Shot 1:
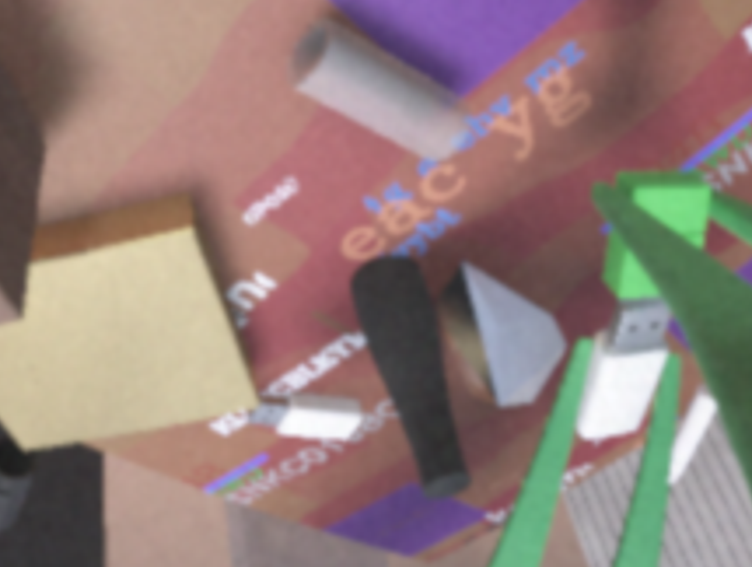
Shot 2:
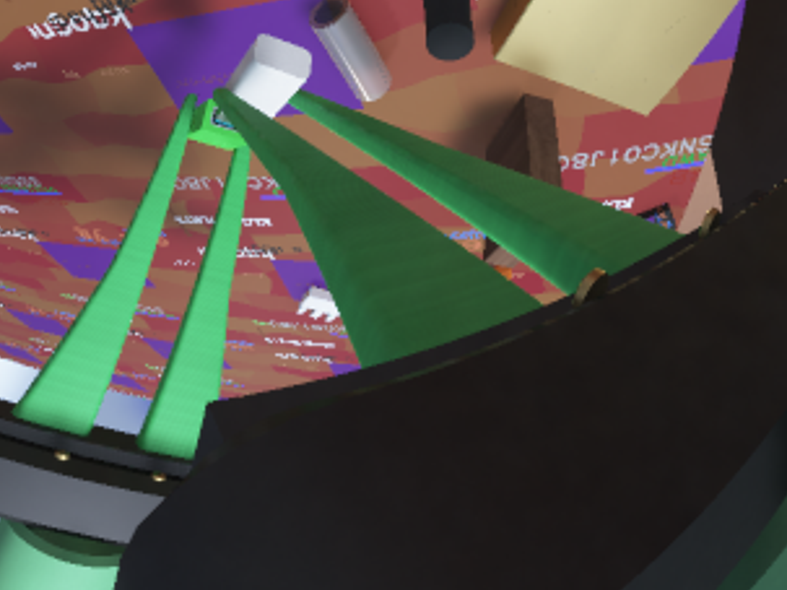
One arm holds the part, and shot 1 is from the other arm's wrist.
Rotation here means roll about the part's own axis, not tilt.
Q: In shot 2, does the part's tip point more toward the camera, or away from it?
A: Away
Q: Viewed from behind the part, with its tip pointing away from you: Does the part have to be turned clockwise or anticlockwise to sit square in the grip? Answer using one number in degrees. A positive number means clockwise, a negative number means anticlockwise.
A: -24.3
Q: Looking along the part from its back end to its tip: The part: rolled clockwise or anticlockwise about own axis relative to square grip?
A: Clockwise
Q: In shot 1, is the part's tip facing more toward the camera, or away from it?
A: Toward
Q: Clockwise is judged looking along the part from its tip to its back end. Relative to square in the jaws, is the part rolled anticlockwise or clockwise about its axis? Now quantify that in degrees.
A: 24.3 deg anticlockwise
